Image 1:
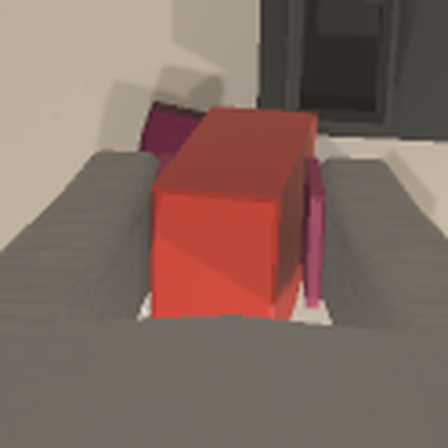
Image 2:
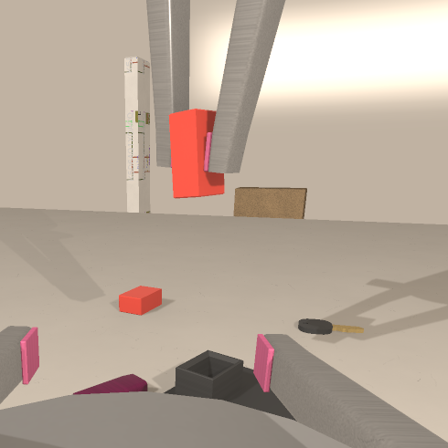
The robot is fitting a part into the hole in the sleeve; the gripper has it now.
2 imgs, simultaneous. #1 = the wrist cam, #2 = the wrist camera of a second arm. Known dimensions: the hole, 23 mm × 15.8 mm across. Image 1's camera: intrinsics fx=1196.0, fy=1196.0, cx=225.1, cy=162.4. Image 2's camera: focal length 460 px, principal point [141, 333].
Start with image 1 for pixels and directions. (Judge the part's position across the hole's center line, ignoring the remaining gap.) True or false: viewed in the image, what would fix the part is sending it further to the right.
True
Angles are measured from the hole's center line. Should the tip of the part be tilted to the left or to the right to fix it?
The tip should be tilted to the left.
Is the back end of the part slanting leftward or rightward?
It slants leftward.
